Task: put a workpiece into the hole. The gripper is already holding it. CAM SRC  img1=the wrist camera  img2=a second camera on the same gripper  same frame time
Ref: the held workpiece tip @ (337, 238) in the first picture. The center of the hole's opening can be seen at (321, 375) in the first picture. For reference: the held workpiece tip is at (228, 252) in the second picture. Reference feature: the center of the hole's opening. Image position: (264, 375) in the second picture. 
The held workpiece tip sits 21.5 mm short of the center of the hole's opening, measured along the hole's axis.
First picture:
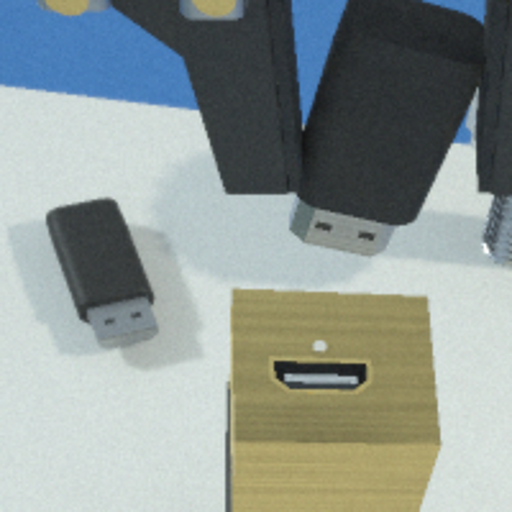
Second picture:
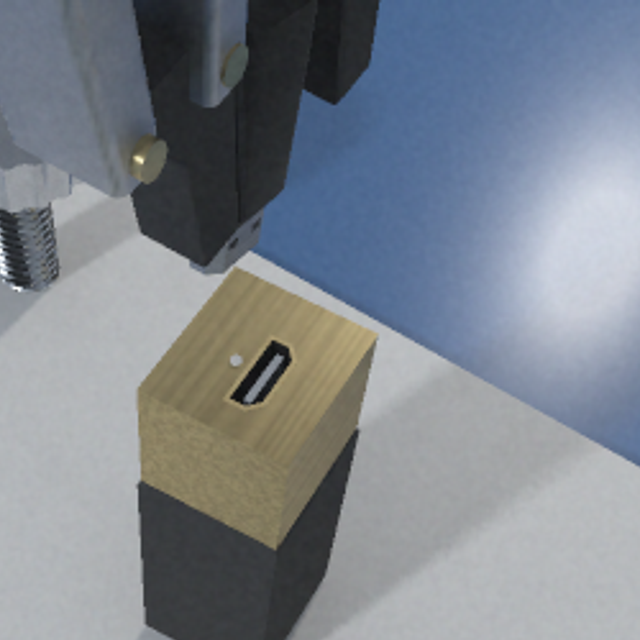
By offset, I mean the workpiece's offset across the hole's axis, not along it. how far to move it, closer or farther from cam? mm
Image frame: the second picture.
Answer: closer, 4.5 mm
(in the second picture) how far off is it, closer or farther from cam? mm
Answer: farther, 4.5 mm
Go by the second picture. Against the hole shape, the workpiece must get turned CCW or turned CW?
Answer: CCW
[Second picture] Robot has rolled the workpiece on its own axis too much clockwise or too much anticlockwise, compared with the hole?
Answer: clockwise
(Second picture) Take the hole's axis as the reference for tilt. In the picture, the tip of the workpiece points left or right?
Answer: left
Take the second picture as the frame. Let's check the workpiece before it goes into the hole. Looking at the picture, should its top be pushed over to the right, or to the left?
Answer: Left
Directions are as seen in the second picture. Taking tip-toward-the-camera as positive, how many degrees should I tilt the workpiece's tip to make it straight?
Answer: -8.8 degrees
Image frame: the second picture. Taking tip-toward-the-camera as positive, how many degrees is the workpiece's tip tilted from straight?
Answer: 8.8 degrees
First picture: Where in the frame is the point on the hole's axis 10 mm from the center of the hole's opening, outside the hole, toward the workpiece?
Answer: (326, 336)
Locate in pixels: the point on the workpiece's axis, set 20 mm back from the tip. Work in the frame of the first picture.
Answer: (378, 134)
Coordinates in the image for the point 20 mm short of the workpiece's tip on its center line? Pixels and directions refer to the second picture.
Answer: (246, 127)
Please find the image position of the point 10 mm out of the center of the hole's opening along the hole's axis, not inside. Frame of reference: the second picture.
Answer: (268, 333)
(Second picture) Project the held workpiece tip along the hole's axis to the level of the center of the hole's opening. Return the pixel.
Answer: (222, 349)
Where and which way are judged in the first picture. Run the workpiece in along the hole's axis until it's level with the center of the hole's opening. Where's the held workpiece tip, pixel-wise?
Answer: (324, 331)
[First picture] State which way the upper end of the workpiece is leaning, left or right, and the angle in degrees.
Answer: Right, 9.6 degrees
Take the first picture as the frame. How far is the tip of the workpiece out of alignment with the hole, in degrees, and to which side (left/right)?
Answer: 9.6 degrees, left
